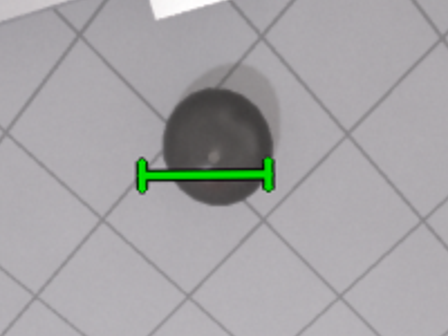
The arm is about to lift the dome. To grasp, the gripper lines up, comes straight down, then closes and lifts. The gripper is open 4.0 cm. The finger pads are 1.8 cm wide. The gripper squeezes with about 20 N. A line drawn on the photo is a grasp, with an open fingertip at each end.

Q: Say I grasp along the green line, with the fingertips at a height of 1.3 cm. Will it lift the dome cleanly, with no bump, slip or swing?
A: No
